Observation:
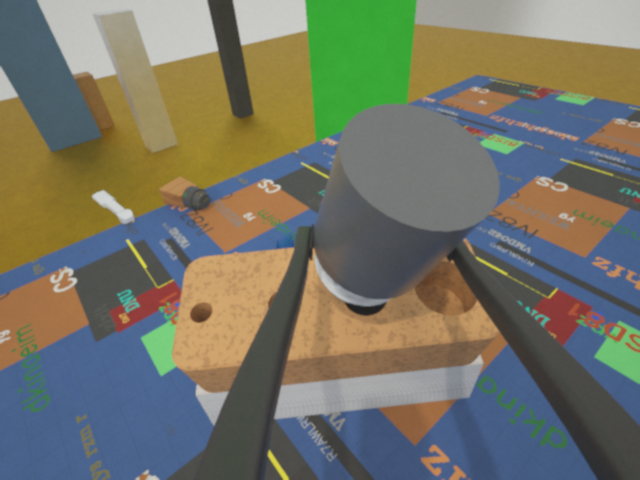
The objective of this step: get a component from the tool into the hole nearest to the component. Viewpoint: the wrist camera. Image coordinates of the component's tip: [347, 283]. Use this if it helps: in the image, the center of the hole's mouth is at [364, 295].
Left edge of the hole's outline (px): [342, 293]
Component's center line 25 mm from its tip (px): [362, 259]
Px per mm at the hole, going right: 2.1
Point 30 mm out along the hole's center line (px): [369, 259]
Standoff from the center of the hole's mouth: 3.4 mm
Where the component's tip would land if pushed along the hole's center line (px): [347, 287]
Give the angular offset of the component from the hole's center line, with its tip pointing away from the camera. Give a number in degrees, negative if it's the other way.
4.9
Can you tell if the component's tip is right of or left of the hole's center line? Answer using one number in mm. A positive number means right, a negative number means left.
-8.5
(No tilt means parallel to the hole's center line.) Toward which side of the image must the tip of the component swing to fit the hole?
Right
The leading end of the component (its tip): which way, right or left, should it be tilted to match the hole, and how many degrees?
Right, 13.1°
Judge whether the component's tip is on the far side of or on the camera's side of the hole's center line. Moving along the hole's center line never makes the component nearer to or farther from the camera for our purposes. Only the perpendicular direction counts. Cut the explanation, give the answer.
Far side
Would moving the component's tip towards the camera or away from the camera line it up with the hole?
Towards
